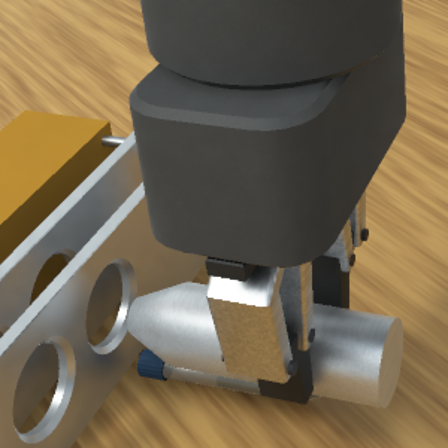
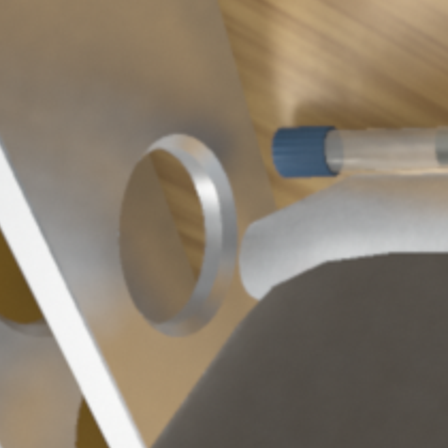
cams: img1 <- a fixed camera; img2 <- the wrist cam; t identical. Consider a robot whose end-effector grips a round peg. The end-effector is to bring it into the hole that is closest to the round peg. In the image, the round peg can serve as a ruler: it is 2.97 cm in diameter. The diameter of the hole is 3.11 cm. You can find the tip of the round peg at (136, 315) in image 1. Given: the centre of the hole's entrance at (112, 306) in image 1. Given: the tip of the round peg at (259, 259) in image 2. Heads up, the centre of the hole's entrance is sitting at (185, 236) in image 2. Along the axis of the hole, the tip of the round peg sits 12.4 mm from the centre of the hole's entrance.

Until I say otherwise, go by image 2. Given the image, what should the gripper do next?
Move the round peg 4 mm toward the top of the picture and 1 mm toward the viewer. Then slide it straight in.
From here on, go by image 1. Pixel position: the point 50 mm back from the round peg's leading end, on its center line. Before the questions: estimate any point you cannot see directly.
(265, 339)
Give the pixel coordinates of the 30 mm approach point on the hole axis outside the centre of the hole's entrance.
(186, 320)
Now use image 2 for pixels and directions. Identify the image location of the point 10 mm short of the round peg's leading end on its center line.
(316, 259)
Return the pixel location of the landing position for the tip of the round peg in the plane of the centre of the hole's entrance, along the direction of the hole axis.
(188, 259)
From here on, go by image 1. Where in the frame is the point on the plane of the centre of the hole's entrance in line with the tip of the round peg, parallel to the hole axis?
(106, 309)
